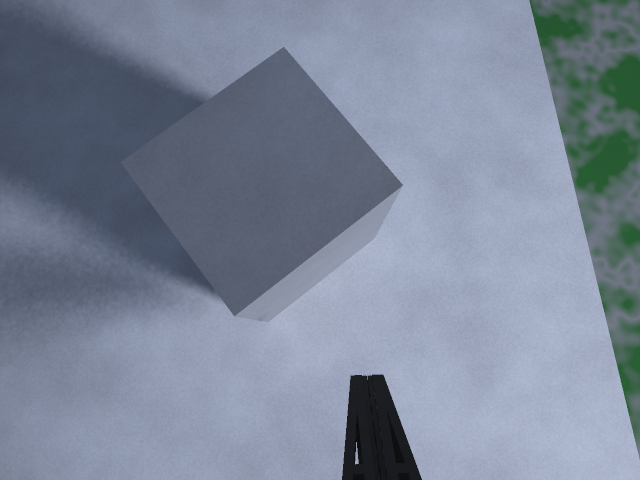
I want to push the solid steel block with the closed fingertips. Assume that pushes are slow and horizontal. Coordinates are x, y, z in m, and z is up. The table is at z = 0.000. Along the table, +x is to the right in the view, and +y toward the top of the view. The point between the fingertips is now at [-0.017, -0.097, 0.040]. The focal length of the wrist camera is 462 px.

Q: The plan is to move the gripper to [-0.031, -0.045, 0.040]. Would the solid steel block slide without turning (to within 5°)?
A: No

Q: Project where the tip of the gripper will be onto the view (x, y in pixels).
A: [319, 210]

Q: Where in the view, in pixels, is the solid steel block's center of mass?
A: [274, 208]

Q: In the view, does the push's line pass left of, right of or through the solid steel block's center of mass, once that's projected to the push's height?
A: Right of it
